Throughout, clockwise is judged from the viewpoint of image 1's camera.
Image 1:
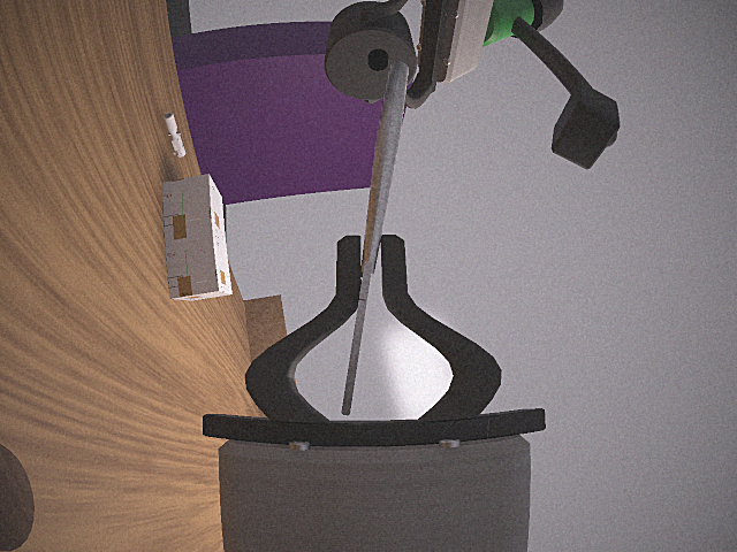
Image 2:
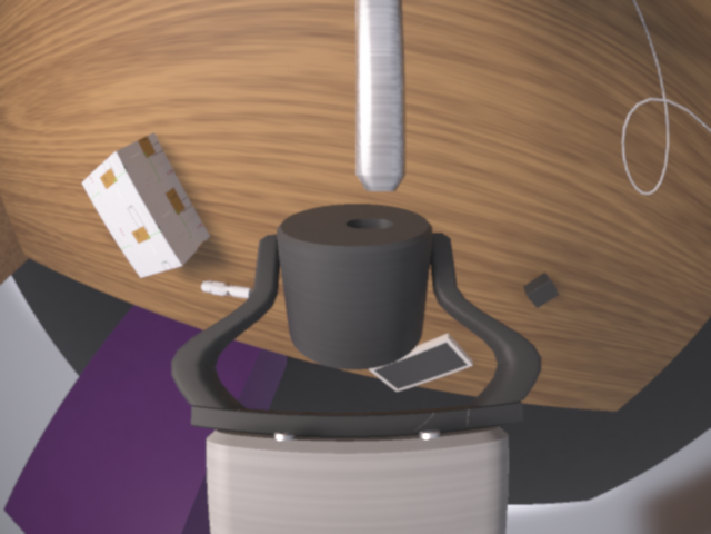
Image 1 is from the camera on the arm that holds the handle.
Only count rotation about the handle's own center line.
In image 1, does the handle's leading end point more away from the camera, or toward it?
away
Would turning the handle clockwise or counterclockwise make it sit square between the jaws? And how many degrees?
4 degrees counterclockwise
